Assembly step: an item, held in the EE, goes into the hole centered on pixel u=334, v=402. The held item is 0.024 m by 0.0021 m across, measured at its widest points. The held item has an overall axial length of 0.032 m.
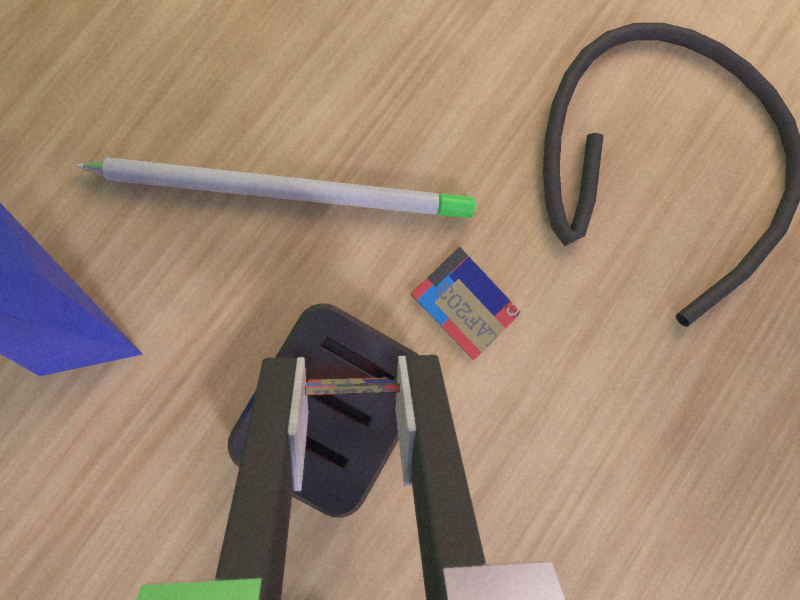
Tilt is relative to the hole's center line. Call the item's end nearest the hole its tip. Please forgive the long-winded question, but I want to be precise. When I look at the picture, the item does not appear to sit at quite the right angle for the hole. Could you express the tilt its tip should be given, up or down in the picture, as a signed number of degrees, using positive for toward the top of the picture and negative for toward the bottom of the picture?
+2°

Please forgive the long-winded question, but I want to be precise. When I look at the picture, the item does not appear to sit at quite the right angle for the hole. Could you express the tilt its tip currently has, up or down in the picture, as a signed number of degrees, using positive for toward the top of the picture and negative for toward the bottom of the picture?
-2°

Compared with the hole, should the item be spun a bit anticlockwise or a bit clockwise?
clockwise

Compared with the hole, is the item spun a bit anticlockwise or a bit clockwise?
anticlockwise

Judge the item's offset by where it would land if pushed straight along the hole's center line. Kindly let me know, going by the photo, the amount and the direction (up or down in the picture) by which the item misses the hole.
Up, 6.5 mm

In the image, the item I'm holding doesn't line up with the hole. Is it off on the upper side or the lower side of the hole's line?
upper

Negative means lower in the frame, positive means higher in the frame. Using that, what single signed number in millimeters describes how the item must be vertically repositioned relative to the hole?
-6.5 mm

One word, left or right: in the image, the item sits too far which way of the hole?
right

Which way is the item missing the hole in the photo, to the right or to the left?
It's missing it to the right.

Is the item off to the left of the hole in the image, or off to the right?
It's off to the right.
